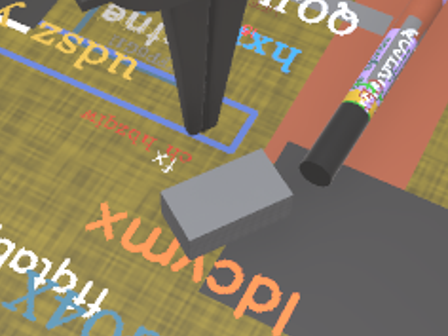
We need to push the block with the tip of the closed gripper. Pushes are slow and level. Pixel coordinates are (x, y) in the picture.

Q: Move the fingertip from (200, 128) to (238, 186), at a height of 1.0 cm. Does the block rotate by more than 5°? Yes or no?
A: Yes

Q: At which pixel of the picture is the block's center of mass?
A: (226, 203)

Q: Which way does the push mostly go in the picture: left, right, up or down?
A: down
